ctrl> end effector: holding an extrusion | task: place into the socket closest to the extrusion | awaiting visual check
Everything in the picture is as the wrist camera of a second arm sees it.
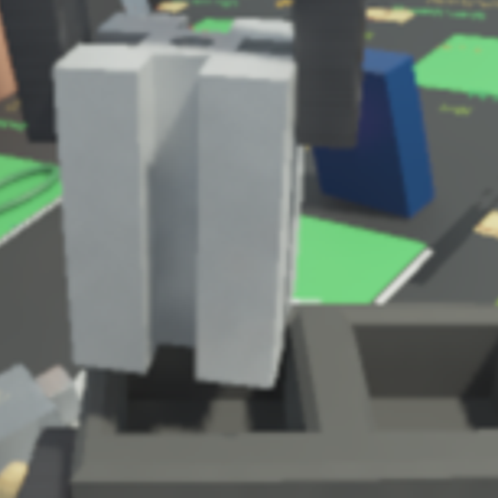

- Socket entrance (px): [208, 366]
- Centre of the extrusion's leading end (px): [191, 323]
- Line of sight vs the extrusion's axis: 58.2 degrees
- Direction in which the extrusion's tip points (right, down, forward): [0.00, 0.82, 0.57]
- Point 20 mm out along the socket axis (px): [210, 264]
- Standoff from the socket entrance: 10.5 mm
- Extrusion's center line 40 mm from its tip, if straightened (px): [191, 87]
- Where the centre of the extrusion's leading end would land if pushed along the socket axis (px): [191, 375]
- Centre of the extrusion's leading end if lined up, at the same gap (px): [209, 314]

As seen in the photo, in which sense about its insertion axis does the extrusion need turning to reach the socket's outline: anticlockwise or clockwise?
anticlockwise

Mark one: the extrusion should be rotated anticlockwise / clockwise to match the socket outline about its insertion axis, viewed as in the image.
anticlockwise

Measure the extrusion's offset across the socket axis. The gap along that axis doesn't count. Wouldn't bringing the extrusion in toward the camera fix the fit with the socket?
No

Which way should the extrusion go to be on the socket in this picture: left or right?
right

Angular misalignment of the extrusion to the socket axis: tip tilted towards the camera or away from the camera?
Towards

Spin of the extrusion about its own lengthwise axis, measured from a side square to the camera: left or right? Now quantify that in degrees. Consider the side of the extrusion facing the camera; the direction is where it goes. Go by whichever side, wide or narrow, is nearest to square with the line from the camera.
Left, 11.5 degrees

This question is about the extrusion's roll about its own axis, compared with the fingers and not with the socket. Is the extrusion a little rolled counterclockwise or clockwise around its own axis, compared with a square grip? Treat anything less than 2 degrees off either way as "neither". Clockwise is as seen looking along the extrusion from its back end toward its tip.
neither

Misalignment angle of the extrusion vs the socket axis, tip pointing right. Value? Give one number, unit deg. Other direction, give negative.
-0.1

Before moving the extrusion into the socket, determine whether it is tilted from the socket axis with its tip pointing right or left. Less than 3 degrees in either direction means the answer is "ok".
ok
